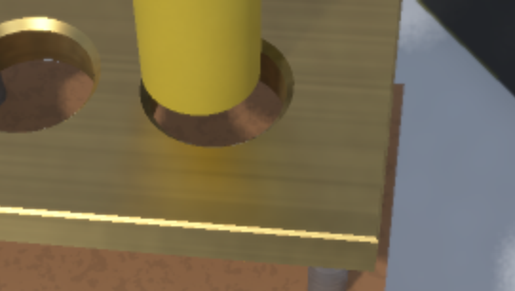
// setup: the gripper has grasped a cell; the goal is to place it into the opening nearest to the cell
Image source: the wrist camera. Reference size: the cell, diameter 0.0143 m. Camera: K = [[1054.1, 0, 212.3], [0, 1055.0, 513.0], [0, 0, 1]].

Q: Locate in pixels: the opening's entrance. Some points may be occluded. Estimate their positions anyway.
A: (216, 86)
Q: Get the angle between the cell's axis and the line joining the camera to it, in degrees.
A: 46
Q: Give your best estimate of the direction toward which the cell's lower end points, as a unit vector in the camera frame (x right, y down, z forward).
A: [0.03, 0.39, 0.92]
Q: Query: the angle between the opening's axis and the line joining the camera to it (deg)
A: 45
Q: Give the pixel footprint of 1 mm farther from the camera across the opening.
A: 6.4
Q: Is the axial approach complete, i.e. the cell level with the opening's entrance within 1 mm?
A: Yes
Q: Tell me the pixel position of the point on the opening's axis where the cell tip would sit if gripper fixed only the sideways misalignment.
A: (216, 84)
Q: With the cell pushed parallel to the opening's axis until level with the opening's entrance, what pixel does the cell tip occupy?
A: (201, 73)
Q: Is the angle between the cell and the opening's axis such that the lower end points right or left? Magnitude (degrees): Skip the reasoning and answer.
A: 2° left
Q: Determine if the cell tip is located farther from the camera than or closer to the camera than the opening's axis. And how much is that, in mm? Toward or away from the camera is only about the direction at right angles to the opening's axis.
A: 2.2 mm farther
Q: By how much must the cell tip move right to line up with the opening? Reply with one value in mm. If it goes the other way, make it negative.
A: 1.7
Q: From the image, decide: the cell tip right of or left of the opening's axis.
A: Left
